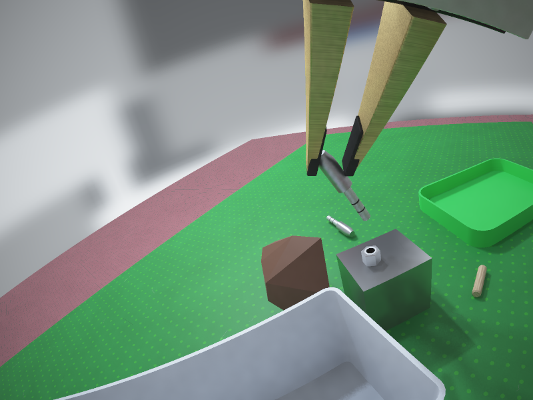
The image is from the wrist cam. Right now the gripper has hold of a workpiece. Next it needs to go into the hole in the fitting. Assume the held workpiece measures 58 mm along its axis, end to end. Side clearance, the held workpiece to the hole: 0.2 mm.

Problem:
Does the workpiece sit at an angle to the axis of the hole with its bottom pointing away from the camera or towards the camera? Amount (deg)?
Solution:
7° away
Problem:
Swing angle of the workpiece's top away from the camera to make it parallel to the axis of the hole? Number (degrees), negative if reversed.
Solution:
7
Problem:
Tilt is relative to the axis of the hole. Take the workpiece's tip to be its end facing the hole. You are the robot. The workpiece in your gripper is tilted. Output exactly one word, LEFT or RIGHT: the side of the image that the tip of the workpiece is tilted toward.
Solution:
RIGHT
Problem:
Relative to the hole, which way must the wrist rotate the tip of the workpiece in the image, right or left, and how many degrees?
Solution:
Left, 21 degrees
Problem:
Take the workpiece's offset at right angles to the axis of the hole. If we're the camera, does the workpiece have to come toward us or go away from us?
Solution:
toward us
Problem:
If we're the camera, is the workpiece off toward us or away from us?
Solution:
away from us
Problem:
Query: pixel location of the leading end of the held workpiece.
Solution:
(367, 218)
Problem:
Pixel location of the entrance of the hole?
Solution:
(370, 250)
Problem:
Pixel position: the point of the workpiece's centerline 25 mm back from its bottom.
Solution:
(348, 192)
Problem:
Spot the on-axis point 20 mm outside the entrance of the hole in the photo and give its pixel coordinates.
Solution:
(366, 227)
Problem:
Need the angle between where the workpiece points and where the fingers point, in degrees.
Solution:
51
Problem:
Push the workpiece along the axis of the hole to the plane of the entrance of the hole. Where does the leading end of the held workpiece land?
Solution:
(371, 247)
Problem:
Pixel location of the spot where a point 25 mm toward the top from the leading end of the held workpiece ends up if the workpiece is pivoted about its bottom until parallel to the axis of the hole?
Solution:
(361, 185)
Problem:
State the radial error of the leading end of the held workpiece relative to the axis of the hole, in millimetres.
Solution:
3.7
